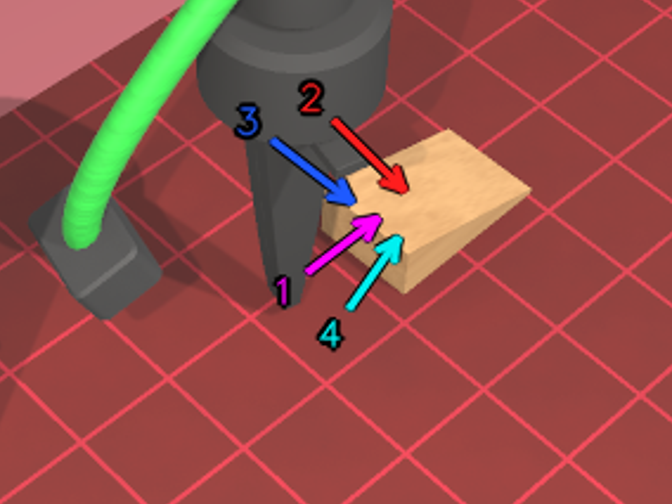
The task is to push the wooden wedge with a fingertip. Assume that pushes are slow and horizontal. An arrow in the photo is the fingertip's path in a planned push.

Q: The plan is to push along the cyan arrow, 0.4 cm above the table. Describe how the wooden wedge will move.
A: It slides along with almost no turn.
